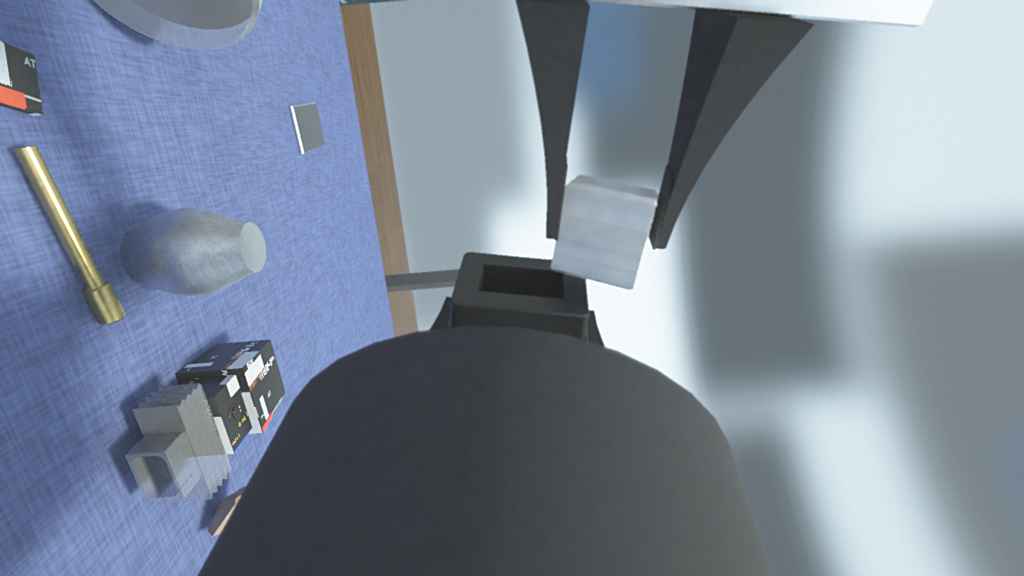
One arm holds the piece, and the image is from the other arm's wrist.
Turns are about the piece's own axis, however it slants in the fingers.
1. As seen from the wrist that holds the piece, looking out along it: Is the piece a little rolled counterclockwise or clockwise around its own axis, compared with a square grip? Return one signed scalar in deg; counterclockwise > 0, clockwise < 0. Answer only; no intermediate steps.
-16
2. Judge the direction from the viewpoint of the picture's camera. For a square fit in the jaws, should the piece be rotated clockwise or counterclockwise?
counterclockwise
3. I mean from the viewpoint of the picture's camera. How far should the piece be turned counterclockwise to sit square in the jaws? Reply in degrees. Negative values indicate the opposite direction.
16
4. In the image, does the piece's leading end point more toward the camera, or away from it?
away
